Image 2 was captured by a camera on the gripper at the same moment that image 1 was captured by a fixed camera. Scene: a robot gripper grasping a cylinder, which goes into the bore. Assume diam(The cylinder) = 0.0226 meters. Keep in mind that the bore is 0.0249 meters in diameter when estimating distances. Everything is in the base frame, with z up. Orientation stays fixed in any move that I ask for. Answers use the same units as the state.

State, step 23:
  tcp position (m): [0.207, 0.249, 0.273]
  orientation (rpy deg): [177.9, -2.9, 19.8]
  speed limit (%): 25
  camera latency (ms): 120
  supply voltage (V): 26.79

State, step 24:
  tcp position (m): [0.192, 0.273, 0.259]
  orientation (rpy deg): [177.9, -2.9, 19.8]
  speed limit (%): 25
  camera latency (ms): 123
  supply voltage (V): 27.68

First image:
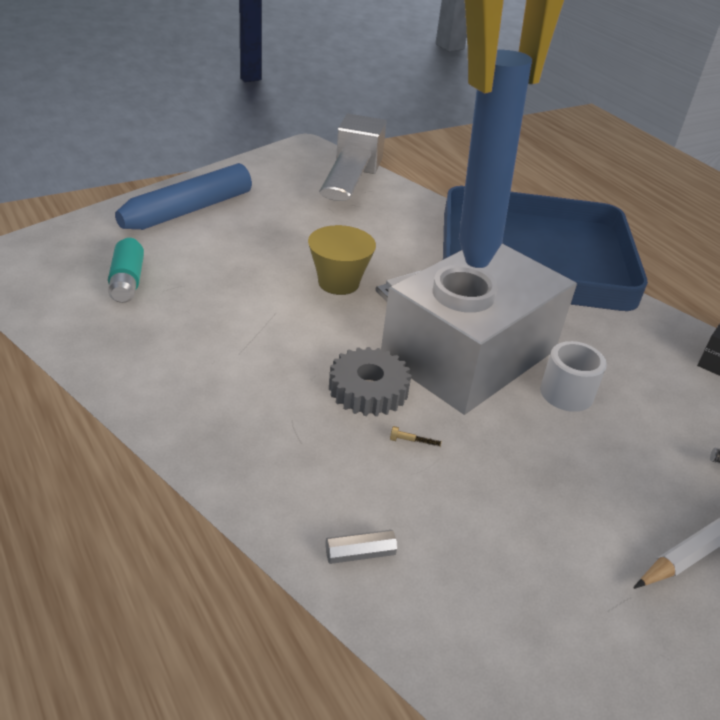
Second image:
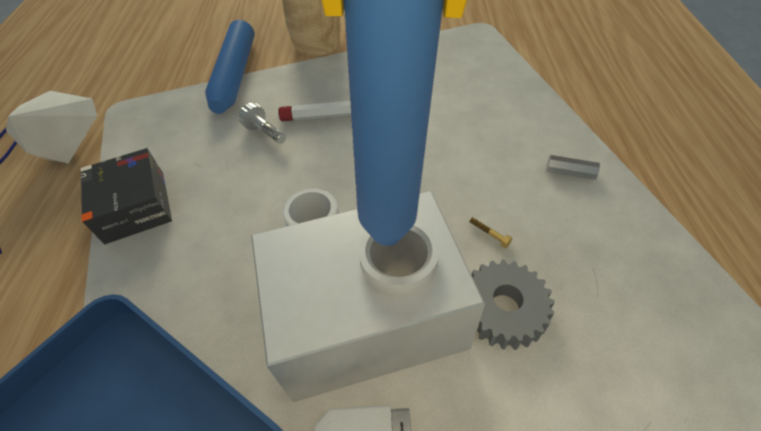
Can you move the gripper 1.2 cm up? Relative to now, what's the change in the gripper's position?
[0.000, 0.000, 0.012]

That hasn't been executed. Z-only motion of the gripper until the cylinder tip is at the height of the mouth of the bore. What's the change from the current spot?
[0.000, 0.000, -0.012]

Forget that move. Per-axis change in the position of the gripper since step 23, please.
[-0.015, 0.024, -0.014]
